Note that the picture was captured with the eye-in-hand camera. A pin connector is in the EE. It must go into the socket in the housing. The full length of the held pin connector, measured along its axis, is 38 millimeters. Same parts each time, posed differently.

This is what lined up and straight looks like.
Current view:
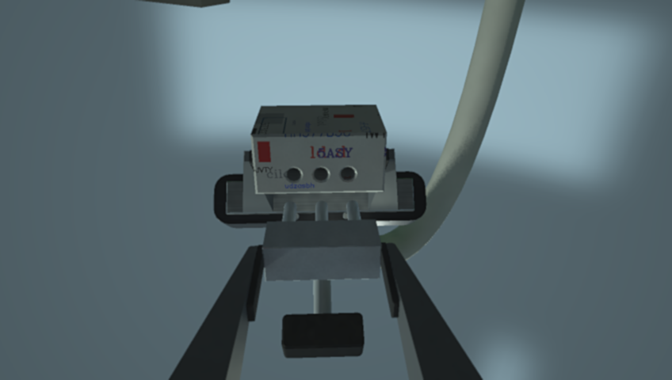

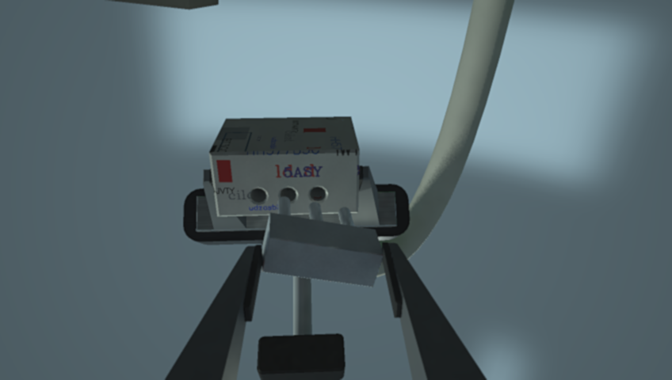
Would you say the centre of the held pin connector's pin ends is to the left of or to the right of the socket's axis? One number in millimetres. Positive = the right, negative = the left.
10.5
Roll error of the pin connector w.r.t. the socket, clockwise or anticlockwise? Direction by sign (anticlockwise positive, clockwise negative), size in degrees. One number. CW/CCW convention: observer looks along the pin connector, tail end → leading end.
-14
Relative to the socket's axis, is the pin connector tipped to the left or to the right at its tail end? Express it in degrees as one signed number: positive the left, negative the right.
-4
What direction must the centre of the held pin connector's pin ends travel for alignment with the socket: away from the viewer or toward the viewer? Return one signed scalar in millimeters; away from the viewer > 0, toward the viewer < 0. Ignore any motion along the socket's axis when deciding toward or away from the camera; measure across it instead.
-0.1
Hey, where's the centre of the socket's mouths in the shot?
x=288, y=195
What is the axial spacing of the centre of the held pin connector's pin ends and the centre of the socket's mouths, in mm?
9.1

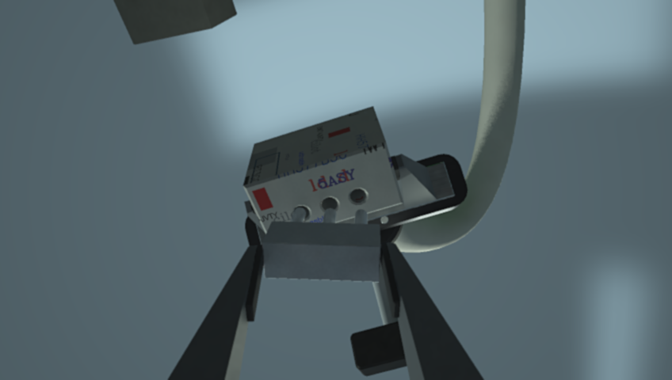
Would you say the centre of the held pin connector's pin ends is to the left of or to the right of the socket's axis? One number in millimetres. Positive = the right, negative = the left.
0.1
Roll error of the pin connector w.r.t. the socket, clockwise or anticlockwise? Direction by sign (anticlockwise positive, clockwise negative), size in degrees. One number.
-18
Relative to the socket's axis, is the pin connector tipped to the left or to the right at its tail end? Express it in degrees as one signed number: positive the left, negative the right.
6
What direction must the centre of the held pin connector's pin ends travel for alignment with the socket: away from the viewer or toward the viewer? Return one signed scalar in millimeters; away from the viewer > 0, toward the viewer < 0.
-0.2
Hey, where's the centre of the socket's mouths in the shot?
x=329, y=205
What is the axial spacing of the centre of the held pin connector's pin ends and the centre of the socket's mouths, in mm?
6.4

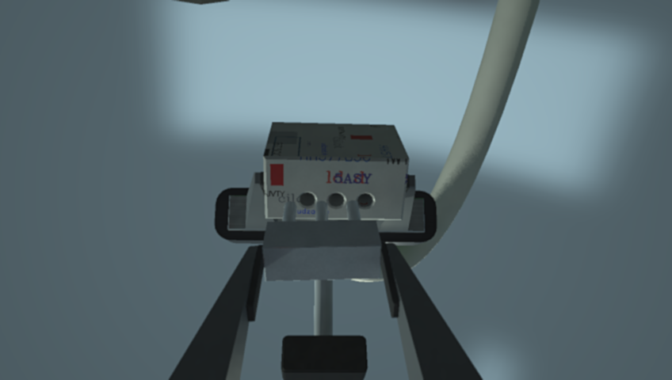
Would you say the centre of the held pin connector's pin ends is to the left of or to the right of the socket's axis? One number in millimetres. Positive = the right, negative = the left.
-6.1
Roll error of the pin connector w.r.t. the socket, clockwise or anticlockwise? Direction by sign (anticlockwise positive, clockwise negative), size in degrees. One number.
2
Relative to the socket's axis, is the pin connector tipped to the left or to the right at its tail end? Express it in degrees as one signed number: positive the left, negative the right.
0
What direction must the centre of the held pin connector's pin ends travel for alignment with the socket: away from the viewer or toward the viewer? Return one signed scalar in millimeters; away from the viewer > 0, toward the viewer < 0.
4.0
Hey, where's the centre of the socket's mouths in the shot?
x=336, y=200
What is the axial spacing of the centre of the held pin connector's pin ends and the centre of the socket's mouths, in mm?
11.3
